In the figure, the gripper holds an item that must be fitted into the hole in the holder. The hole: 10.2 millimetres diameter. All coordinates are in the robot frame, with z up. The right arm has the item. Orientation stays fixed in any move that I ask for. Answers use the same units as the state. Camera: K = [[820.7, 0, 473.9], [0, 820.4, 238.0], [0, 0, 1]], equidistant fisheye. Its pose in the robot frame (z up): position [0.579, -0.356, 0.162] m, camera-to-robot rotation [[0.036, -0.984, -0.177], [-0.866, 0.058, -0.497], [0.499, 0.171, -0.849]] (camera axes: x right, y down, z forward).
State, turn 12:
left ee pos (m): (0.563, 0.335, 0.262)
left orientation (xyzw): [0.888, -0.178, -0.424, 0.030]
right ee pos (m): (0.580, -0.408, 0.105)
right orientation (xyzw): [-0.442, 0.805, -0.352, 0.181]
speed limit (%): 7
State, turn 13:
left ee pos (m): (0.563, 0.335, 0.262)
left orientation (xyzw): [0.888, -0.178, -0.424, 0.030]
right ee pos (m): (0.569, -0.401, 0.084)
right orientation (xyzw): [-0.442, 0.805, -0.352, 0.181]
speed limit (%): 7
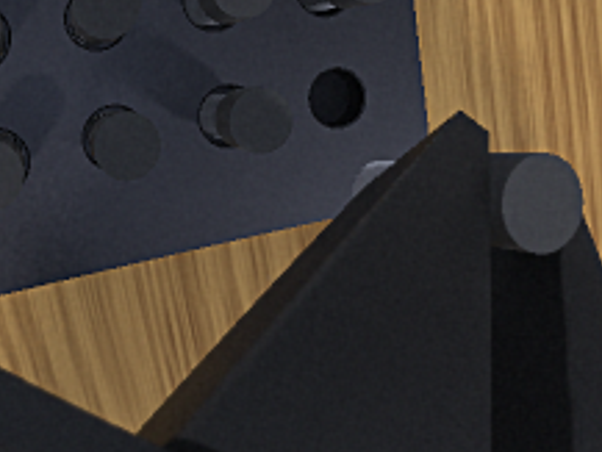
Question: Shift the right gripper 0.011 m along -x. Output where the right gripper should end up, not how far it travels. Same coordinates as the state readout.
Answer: (0.558, -0.401, 0.084)
